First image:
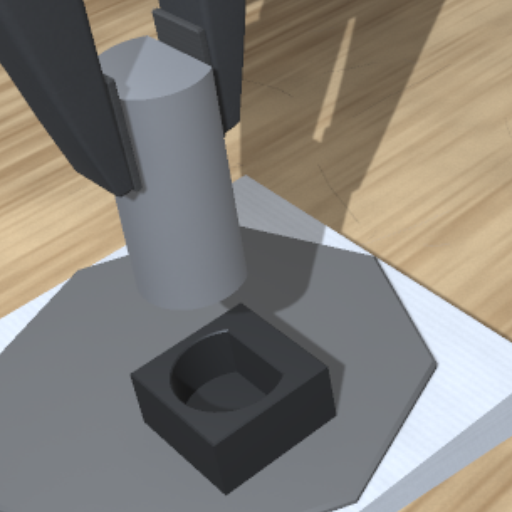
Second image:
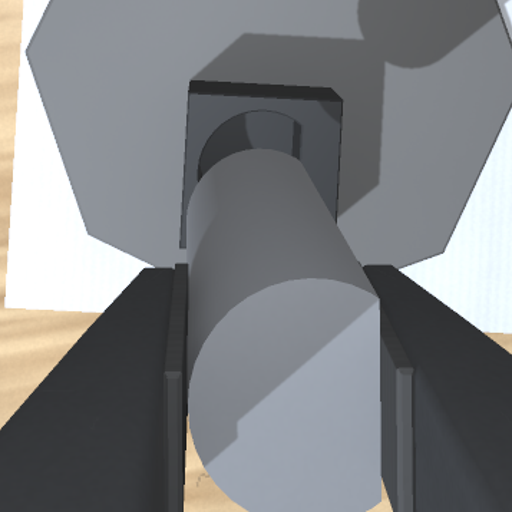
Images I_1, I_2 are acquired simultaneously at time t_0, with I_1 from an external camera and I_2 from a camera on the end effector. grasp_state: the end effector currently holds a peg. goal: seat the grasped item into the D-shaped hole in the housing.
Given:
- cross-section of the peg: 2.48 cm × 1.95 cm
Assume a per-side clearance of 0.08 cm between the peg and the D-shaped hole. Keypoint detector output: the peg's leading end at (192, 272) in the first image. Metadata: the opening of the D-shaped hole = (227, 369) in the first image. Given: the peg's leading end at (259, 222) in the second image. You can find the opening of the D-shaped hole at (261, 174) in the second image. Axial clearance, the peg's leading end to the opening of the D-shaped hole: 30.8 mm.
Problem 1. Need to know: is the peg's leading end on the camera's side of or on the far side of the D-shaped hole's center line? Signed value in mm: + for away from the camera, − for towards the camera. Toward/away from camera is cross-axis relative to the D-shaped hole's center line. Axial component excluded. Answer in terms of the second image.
-1.1
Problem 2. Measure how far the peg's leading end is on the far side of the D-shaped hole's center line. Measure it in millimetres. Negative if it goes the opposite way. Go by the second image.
-1.1
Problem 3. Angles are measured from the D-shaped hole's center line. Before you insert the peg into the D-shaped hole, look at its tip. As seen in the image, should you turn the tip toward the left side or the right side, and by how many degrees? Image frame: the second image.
The right side, 2 degrees
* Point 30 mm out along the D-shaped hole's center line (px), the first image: (203, 269)
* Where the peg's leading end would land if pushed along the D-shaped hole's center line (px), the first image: (217, 374)
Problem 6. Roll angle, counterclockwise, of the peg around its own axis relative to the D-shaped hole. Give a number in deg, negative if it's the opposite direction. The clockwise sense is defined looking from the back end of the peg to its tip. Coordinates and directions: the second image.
4
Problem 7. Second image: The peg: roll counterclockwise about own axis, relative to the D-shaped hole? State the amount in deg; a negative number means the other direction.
4
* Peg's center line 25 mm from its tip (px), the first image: (173, 177)
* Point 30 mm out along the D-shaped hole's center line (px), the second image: (274, 223)
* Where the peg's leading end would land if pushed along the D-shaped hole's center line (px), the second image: (249, 171)
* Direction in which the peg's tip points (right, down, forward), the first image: [0.09, 0.81, 0.58]
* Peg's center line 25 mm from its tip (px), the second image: (277, 286)
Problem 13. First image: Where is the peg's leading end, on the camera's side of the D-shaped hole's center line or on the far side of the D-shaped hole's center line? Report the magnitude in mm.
0.8 mm to the camera's side
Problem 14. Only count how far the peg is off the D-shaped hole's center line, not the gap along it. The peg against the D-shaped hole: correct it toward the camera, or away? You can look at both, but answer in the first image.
away
